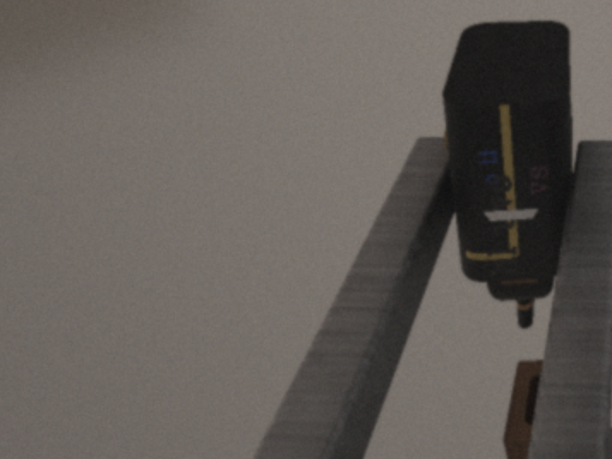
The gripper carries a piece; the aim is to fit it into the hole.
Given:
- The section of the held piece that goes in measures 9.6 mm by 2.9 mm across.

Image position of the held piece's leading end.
(526, 308)
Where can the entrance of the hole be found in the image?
(535, 398)
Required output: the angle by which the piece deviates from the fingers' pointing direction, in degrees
90°
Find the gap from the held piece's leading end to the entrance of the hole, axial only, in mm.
21.5 mm
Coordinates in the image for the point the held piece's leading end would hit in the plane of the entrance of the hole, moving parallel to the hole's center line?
(539, 382)
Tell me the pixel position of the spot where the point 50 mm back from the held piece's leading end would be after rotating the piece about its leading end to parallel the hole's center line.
(490, 92)
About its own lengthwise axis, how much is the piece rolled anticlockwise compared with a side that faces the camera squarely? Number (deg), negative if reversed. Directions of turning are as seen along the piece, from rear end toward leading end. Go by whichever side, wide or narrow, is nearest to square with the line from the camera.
-6
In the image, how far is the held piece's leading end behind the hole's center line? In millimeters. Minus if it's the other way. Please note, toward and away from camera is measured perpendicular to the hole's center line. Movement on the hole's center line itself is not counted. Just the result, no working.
3.2
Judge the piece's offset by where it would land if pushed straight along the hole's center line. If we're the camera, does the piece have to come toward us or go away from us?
toward us
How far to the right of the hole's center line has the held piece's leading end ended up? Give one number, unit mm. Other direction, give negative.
1.4
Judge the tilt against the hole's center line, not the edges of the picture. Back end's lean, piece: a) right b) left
a
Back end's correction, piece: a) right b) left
b
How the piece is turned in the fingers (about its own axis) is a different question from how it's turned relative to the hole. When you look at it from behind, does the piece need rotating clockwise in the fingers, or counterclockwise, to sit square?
clockwise
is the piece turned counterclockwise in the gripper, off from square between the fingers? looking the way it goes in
yes
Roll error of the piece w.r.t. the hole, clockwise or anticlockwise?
Anticlockwise
